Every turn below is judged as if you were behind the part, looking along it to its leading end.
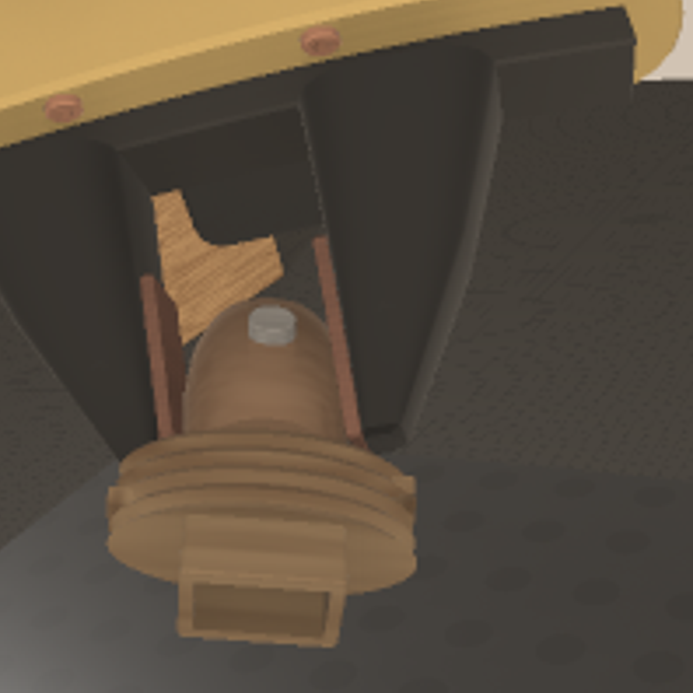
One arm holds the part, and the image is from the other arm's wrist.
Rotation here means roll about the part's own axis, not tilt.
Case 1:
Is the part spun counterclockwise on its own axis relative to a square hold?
Yes
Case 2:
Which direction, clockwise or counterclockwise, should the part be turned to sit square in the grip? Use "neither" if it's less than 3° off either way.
Clockwise
